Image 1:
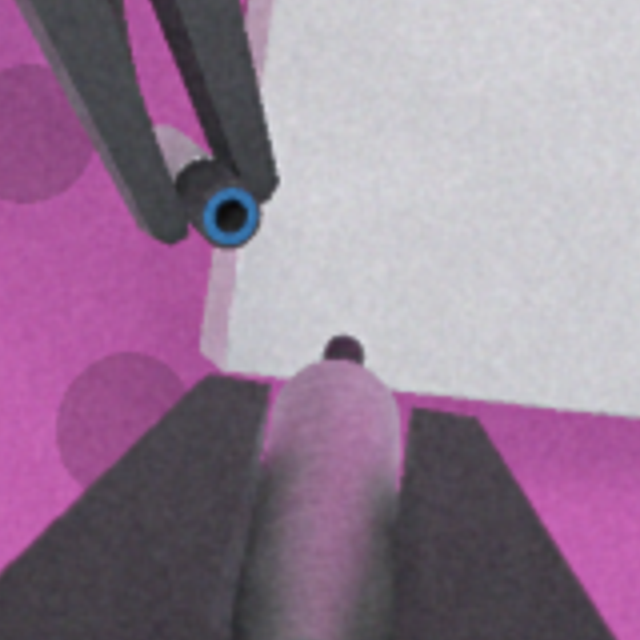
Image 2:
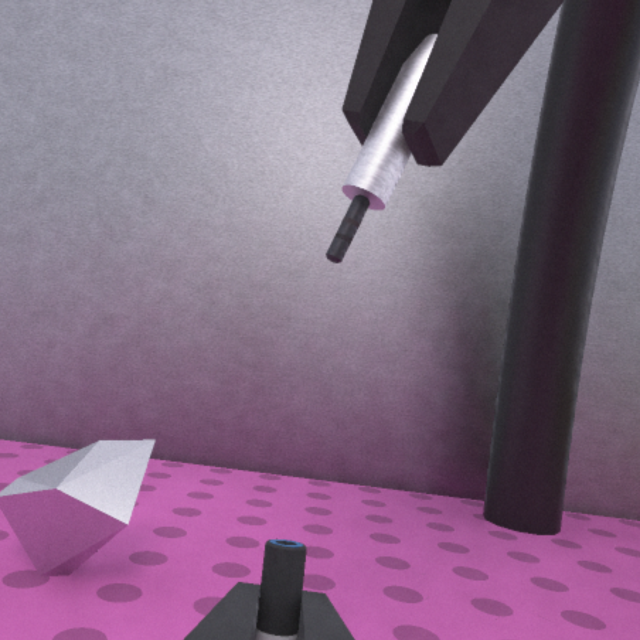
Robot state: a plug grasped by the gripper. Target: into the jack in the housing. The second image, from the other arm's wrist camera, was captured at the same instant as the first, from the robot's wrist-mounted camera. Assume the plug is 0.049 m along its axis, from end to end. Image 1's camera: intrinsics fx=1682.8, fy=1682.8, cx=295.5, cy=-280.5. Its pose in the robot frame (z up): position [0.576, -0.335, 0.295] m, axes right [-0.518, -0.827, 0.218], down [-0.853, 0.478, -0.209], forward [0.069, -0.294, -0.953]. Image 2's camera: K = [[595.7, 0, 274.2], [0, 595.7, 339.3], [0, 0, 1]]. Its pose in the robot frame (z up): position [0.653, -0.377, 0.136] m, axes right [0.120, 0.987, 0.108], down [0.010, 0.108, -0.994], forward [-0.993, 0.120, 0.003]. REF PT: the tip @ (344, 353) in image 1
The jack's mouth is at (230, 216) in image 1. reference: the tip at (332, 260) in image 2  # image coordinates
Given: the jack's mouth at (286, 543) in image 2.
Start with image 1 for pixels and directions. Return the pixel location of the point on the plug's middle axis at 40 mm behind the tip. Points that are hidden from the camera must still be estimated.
(314, 605)
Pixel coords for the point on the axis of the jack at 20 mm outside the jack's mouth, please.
(276, 256)
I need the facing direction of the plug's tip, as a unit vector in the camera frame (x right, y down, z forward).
[0.07, 0.01, 1.00]
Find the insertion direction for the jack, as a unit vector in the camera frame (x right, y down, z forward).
[-0.27, 0.08, 0.96]
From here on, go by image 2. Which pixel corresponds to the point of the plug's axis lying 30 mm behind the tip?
(397, 127)
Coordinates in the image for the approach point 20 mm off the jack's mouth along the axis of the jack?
(297, 434)
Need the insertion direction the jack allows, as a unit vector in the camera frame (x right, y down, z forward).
[-0.11, 0.98, -0.15]
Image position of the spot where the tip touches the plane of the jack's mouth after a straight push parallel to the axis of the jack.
(302, 546)
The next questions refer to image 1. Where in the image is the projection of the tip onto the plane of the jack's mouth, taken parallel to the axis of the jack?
(202, 216)
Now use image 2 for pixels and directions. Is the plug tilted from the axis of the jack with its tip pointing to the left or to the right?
left
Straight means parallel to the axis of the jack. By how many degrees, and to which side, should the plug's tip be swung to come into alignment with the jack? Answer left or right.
20 degrees, right
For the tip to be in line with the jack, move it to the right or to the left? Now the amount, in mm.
left, 3.1 mm
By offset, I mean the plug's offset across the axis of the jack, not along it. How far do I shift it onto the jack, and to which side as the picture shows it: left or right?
3.1 mm to the left
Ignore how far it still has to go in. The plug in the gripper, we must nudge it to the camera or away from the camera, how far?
Away from the camera, 1.2 mm.
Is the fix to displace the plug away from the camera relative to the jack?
Yes
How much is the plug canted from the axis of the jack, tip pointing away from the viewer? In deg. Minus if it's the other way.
3
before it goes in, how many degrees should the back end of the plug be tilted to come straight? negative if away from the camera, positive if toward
-3°
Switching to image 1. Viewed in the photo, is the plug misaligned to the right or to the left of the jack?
Left
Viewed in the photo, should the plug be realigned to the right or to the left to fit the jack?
Right
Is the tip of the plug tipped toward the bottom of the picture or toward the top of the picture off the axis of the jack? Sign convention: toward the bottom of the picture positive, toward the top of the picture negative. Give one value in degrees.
-4
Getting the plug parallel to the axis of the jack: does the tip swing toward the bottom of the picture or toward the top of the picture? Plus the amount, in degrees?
down, 4°
